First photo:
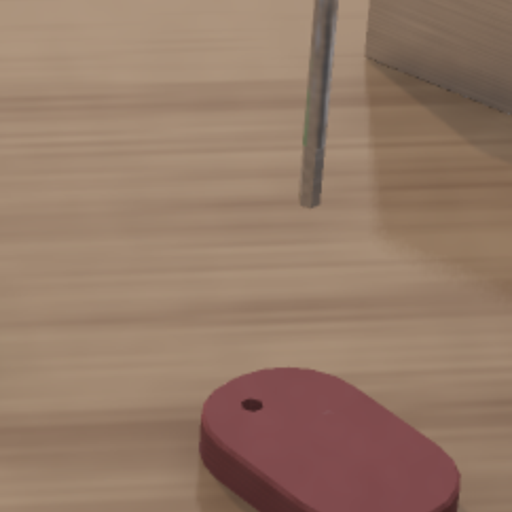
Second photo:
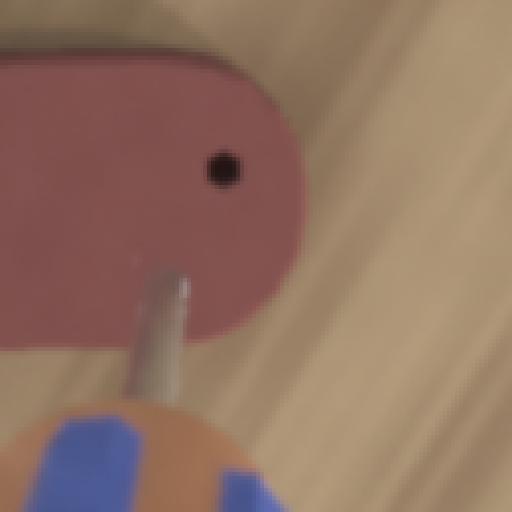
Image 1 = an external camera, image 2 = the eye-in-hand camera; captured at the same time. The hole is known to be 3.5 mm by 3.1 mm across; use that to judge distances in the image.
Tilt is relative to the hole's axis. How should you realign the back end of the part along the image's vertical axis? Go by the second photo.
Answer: Tilt it down
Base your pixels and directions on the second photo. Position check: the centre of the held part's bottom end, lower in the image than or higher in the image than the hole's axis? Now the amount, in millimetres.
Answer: 2.6 mm lower
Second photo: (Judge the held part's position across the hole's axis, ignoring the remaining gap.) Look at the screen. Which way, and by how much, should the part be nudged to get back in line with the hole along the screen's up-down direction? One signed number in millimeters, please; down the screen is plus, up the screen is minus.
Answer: -2.6 mm
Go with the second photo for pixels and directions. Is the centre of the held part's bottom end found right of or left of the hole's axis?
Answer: left
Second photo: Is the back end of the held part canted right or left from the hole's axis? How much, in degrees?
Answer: 3° left
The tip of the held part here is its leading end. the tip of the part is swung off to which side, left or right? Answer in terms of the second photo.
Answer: right
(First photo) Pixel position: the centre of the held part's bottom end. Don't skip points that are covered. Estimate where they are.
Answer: (309, 203)
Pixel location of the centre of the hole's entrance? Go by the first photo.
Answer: (252, 404)
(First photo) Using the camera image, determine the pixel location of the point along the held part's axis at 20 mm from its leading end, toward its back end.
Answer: (319, 80)
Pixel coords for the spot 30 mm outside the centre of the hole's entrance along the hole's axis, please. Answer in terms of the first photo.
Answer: (265, 229)
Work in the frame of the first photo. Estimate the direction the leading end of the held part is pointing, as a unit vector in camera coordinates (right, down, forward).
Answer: [-0.04, 0.76, 0.65]
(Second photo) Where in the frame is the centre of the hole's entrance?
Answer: (223, 170)
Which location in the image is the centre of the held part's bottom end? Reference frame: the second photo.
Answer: (165, 284)
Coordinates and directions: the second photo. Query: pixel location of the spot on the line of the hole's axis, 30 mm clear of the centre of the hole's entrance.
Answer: (240, 234)
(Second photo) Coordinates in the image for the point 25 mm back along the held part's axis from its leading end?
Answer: (155, 349)
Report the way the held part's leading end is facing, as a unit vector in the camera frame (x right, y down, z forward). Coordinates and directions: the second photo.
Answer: [0.06, -0.29, 0.96]
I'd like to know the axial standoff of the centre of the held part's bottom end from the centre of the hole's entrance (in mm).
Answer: 36.4
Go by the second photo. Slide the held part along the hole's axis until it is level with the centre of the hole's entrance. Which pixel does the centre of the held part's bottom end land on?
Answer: (157, 199)
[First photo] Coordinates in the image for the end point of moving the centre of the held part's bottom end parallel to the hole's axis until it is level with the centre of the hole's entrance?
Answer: (291, 418)
